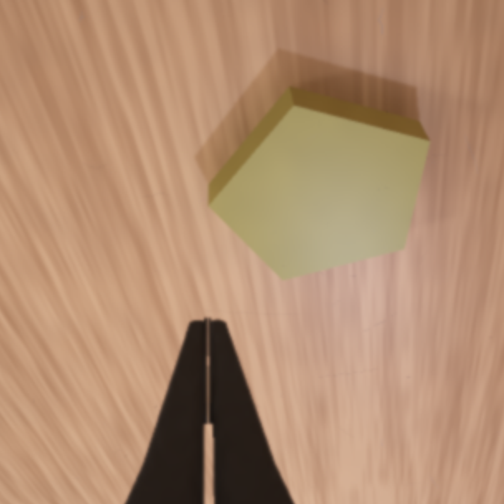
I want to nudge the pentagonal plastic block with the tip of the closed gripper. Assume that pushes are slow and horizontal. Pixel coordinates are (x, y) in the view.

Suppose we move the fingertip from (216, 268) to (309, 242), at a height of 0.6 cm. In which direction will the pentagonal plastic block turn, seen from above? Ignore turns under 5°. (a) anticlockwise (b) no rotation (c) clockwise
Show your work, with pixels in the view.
In the view, it goes mostly right.
The center of mass is at (320, 191).
The push's line passes below the center of mass.
Pushing right, below the center of mass, turns it counterclockwise.
Answer: a
